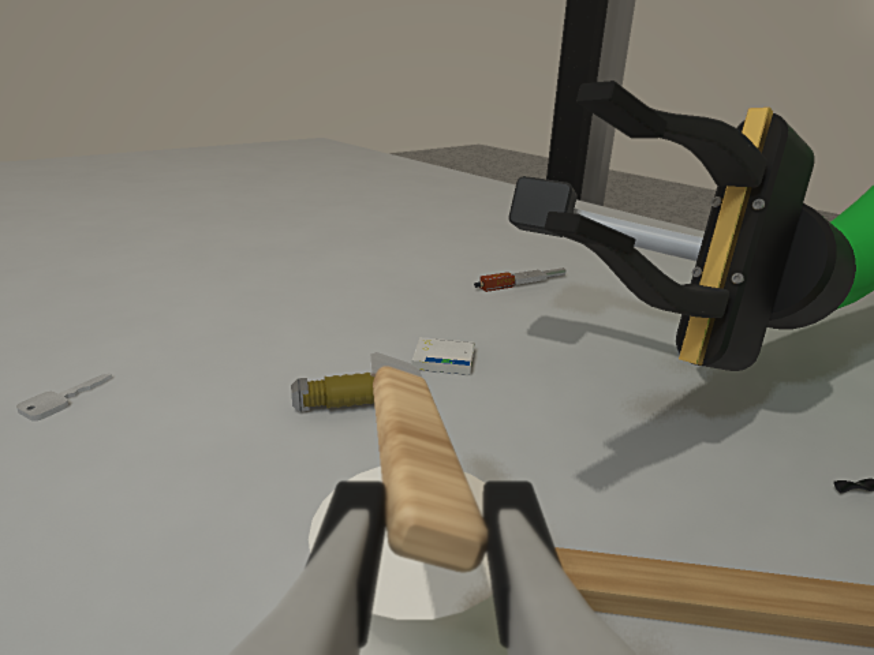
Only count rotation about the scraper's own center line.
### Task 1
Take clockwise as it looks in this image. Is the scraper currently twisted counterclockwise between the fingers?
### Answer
no

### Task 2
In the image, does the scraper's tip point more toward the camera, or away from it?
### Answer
away
